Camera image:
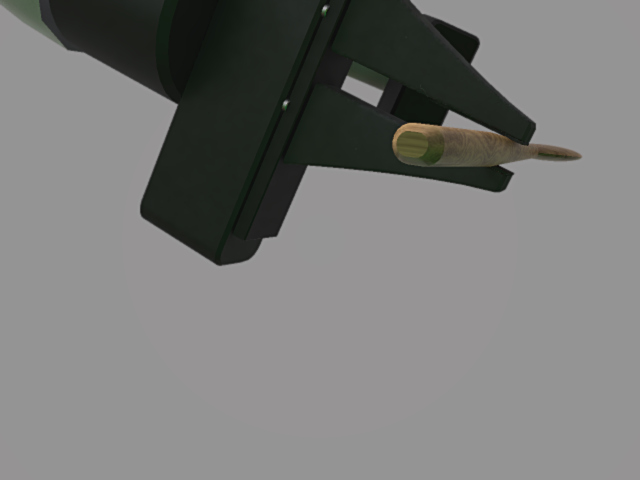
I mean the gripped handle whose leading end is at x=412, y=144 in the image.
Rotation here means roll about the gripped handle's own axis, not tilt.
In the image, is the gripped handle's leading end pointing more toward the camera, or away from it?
toward
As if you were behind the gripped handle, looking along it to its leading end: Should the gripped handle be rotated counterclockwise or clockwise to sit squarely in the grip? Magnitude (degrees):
18.4 degrees counterclockwise
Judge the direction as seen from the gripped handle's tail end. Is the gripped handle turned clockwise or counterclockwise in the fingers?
clockwise
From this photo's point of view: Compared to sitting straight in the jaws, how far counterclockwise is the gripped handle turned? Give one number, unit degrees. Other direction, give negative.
+18.4
